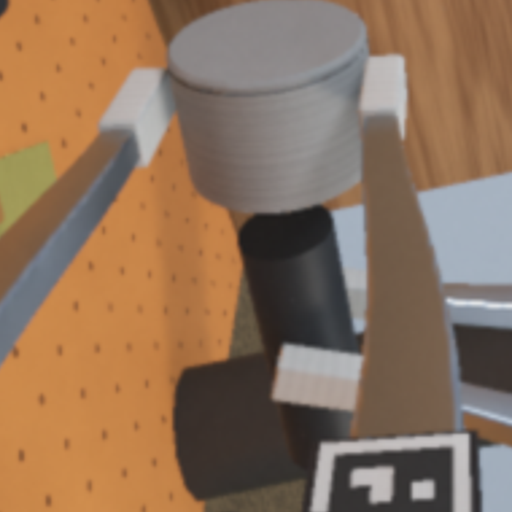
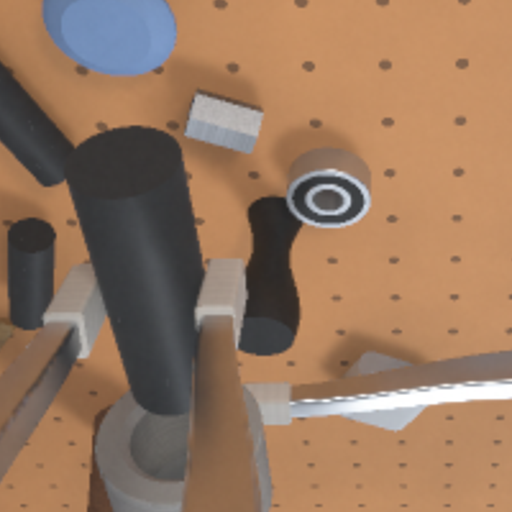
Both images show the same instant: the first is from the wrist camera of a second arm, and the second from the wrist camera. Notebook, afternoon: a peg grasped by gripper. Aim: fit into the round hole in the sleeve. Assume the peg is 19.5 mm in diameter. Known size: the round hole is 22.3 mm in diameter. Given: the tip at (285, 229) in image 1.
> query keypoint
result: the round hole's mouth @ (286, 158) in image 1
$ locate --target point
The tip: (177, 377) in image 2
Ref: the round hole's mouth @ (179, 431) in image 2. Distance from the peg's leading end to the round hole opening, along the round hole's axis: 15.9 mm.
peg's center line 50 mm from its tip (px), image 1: (324, 408)
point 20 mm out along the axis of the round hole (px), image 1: (298, 240)
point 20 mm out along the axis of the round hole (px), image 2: (165, 371)
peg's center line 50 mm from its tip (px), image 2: (133, 200)
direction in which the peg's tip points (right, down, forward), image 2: [0.00, 0.74, 0.67]
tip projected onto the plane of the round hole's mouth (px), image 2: (187, 424)
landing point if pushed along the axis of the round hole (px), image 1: (275, 163)
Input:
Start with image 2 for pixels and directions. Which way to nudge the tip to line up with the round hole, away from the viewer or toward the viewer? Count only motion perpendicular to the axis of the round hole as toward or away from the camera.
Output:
toward
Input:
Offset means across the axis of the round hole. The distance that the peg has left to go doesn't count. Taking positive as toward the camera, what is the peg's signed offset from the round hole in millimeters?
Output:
-1.4 mm
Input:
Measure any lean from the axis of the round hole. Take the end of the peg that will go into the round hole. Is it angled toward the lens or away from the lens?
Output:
Away from the lens
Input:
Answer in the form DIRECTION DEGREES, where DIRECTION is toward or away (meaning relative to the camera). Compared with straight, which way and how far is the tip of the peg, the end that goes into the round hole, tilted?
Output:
away 2.5
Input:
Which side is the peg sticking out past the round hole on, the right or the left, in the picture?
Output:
right
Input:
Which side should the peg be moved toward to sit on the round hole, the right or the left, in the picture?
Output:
left
